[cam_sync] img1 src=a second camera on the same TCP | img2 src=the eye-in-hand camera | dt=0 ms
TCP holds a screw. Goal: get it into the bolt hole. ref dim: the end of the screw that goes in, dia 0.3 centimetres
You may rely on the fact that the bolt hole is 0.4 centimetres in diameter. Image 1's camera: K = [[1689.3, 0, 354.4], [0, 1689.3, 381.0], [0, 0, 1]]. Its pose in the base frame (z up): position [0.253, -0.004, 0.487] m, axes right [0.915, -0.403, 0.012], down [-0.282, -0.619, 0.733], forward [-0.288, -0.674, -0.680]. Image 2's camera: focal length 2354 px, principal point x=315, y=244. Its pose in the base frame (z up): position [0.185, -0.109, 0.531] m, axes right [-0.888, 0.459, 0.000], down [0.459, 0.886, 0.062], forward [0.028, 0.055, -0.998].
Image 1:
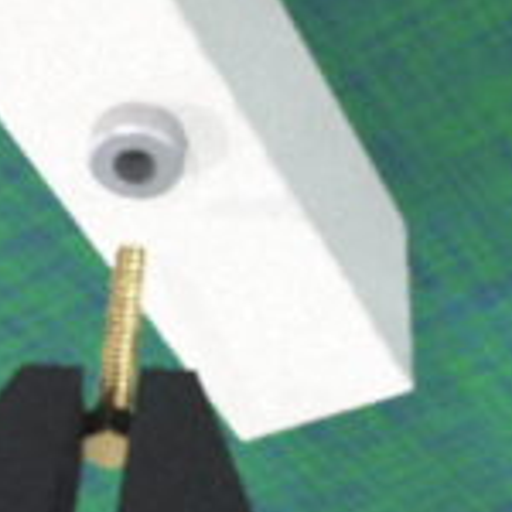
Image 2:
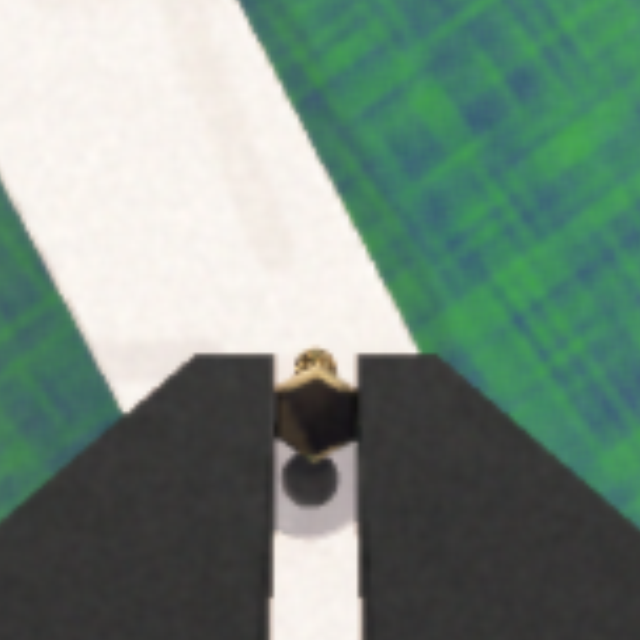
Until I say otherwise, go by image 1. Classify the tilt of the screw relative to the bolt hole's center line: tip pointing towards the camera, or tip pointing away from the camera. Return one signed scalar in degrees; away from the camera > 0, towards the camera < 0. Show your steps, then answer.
Tip at x=131, y=252
20 mm back along its center line: x=112, y=415
If it were straight, that would be at x=112, y=415
The difference has a component of 0.0 px away from the camera
At about 7.92 px/mm, that's 0.0 / 7.92 = 0.0 mm
Its tail end leans asin(0.0 / 20) = 0° that way
Answer: 0
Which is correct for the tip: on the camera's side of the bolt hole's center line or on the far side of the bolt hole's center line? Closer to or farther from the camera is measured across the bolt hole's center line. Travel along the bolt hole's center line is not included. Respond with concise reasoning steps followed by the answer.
Tip at x=131, y=252, bolt hole at x=135, y=166
Gap along the axis ≈ 2.7 mm
Pushed straight in, it lands at x=133, y=232
Its miss has a component of 65.6 px away from the camera
Scale that way ≈ 8.29 px/mm
Offset = 65.6 / 8.29 = 7.9 mm
Answer: far side
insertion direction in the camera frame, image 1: [-0.01, -0.73, 0.68]
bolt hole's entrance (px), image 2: x=309, y=479
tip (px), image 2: x=315, y=368
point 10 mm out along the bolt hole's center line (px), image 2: x=309, y=504
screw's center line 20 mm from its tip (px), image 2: x=315, y=407
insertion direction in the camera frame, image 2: [0.00, -0.06, 1.00]
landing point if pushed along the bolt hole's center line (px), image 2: x=315, y=364
